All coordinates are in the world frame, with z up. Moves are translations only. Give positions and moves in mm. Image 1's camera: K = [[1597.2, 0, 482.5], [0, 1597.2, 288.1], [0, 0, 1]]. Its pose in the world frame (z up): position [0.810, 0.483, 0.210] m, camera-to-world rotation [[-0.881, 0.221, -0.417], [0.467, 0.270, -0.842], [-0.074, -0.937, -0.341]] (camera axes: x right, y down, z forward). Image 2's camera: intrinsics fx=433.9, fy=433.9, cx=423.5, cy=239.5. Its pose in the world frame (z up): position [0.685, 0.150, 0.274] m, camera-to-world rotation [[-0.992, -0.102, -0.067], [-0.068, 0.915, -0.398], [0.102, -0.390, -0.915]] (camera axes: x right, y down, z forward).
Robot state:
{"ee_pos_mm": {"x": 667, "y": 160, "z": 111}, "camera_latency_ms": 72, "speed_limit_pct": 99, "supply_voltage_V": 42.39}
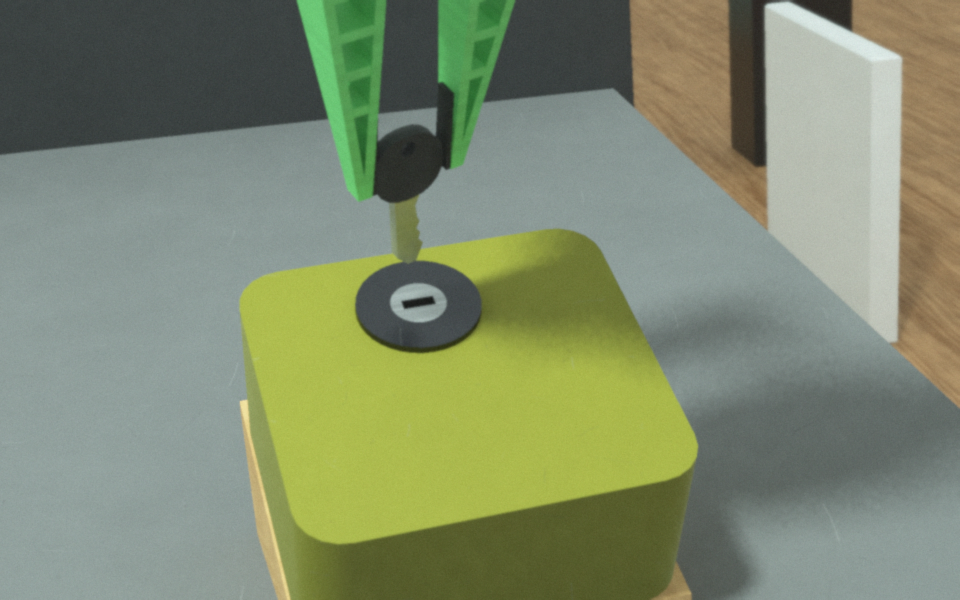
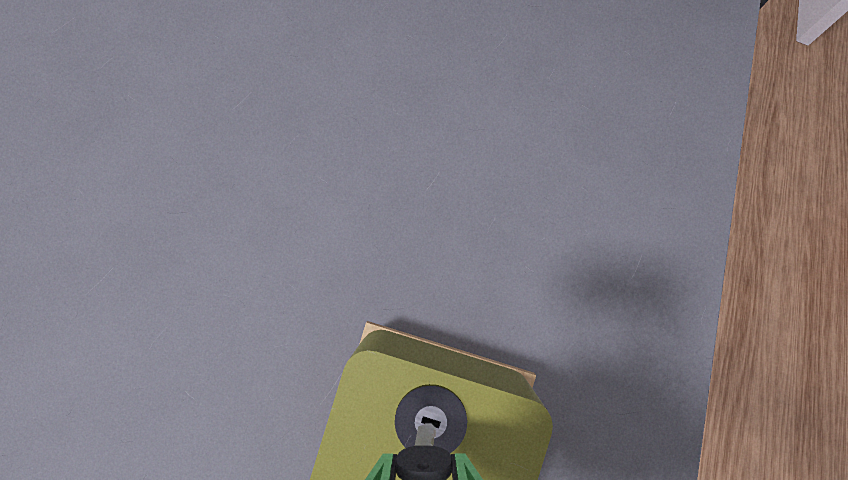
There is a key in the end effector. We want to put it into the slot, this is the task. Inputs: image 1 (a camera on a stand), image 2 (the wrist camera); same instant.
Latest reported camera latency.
72 ms
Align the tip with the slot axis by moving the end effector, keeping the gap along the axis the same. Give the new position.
{"x": 666, "y": 163, "z": 110}
